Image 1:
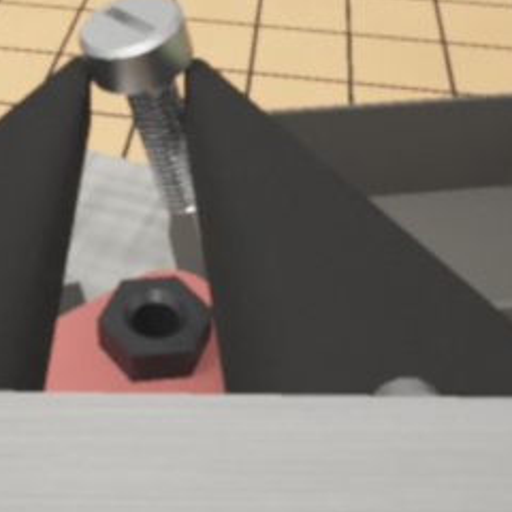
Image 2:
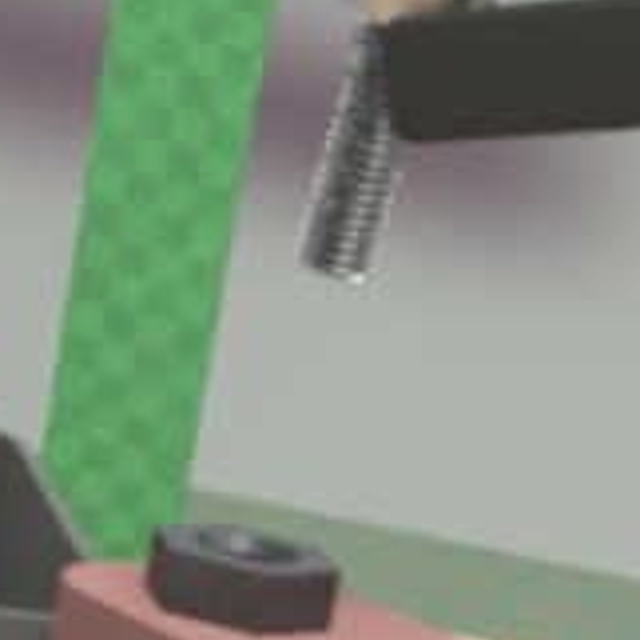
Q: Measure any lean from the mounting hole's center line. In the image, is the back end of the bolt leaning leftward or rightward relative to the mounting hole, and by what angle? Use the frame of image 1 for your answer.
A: Leftward, 15.4°
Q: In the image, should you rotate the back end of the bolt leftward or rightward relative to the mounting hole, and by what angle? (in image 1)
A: Rightward, 15.4°
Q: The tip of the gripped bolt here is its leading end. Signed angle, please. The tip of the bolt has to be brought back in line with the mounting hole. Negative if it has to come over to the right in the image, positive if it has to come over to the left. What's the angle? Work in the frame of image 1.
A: 15.4°
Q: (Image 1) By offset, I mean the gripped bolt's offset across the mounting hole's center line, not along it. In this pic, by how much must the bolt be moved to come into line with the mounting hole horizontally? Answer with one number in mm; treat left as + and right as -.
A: +5.5 mm
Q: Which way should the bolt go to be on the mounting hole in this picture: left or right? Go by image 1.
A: left
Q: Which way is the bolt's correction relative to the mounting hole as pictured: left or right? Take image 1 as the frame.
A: Left
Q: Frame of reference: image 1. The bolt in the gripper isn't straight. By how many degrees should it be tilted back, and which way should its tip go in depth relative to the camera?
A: 4.1°, tip toward the camera
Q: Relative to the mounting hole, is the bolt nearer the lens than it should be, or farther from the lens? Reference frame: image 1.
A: Nearer
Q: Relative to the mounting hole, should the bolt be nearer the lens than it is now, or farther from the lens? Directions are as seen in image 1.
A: Farther
